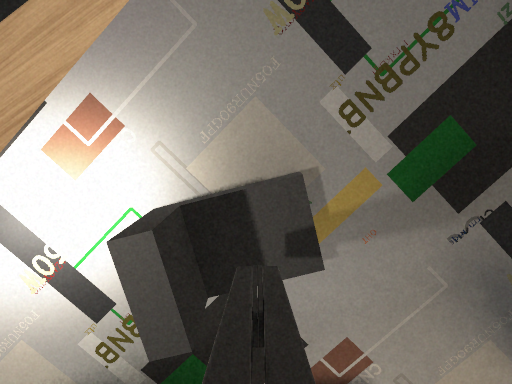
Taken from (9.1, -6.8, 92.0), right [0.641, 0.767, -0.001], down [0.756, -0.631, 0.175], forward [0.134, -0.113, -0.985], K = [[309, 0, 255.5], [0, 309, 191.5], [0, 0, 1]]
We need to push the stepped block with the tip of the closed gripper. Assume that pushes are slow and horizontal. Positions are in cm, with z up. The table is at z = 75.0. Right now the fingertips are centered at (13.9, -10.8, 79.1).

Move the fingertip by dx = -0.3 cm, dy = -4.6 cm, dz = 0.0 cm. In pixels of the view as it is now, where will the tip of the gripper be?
(177, 333)

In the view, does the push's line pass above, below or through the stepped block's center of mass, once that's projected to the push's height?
Below it

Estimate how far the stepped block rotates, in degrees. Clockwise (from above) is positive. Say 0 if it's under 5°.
21

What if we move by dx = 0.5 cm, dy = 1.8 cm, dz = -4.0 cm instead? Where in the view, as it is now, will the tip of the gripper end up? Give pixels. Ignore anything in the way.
(286, 234)
